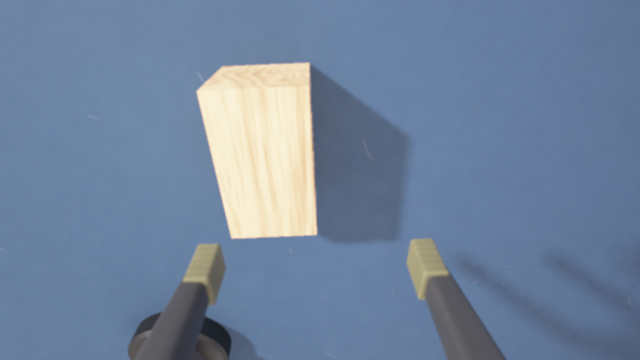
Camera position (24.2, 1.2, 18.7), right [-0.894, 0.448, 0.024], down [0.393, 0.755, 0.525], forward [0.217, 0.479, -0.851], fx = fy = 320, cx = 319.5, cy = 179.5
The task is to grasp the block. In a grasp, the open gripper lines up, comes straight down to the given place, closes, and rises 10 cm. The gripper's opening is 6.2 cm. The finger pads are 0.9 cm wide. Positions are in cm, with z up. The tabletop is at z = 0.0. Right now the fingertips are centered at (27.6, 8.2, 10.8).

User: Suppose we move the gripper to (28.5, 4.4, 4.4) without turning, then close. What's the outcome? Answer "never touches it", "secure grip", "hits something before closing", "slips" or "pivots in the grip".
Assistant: secure grip

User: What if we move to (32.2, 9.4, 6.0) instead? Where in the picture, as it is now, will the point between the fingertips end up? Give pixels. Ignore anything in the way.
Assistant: (246, 233)

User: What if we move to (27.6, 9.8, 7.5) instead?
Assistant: (331, 224)

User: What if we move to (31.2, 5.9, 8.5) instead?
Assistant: (206, 204)

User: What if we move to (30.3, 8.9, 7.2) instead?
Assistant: (270, 227)

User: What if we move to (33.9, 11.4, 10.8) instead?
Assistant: (219, 353)

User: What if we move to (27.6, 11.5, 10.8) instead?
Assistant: (355, 310)

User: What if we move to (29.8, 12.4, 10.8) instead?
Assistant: (315, 337)
